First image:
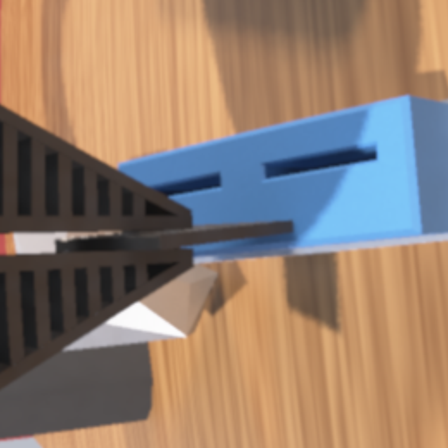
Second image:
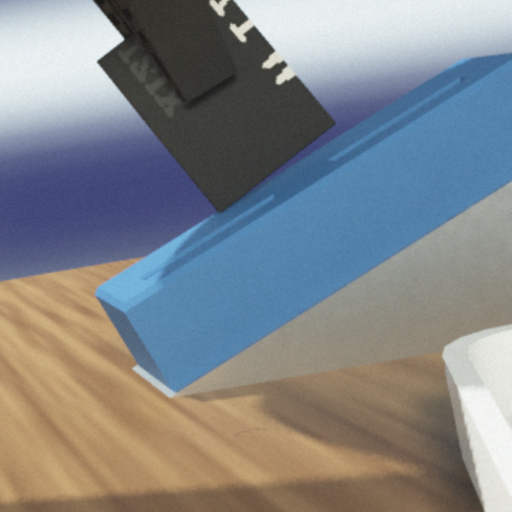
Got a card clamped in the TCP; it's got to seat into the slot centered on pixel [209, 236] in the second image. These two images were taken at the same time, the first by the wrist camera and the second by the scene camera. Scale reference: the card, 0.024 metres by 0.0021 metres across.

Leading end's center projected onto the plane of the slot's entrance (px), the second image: [282, 176]
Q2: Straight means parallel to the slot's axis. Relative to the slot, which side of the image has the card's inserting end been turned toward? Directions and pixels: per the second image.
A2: Right
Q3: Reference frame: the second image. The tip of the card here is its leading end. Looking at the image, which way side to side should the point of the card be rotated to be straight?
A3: Left
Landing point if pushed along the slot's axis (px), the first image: [245, 228]
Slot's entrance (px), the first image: [315, 163]
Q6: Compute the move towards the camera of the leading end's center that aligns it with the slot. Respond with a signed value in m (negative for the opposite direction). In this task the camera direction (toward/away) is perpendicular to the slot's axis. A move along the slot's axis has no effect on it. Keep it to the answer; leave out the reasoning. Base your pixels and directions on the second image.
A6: +0.0133
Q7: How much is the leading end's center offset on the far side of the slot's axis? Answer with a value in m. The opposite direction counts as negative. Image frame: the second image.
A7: +0.0133
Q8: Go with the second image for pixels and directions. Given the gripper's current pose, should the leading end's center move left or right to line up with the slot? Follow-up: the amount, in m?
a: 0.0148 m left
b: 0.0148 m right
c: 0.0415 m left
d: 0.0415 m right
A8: a
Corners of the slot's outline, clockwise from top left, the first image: [262, 165], [374, 144], [375, 160], [263, 179]
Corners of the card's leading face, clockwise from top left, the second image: [218, 212], [332, 123], [336, 123], [221, 213]
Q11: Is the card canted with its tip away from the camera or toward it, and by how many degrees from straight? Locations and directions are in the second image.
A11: Tip toward the camera, 2°
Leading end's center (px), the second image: [277, 168]
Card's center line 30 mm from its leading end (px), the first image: [113, 243]
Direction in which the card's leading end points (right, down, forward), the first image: [0.47, -0.05, 0.88]
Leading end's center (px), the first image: [239, 228]
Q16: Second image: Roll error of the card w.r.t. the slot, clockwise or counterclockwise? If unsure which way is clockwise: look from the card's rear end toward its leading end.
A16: Clockwise
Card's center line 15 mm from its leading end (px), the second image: [218, 96]
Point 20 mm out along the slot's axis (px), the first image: [227, 157]
